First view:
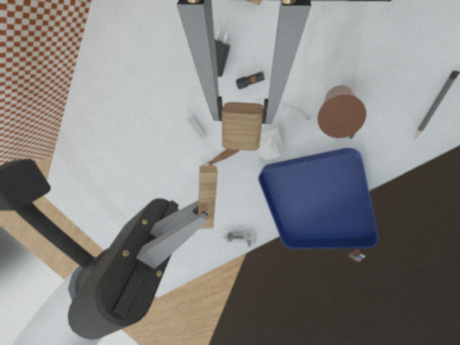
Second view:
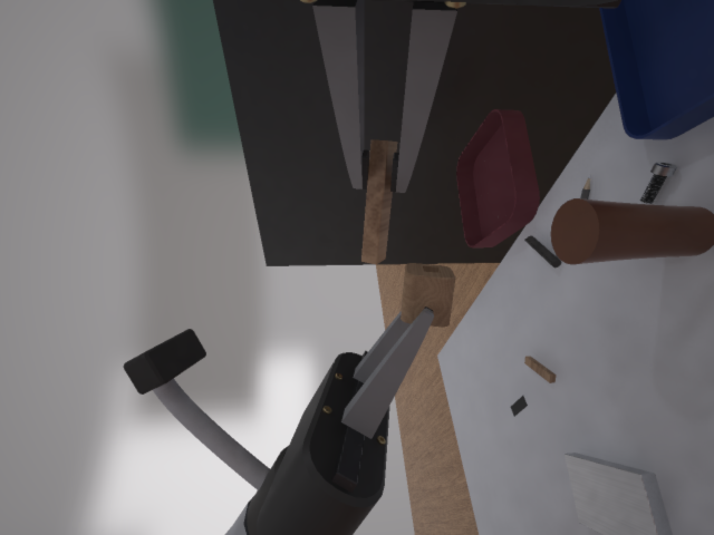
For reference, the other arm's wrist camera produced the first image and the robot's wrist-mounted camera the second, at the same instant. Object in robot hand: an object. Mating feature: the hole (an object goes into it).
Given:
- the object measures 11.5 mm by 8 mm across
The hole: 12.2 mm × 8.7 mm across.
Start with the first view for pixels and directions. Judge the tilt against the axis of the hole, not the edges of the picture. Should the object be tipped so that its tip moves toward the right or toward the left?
Its tip should move toward the left.
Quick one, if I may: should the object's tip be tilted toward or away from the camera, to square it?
Away
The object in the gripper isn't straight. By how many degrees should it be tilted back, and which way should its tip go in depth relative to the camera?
2°, tip away from the camera
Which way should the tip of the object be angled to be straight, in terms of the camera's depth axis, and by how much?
Away from the camera, 2°
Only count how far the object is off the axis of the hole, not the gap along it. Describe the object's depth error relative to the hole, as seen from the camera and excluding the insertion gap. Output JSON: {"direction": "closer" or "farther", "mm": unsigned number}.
{"direction": "closer", "mm": 26.3}
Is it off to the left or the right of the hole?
left
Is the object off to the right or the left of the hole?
It's off to the left.
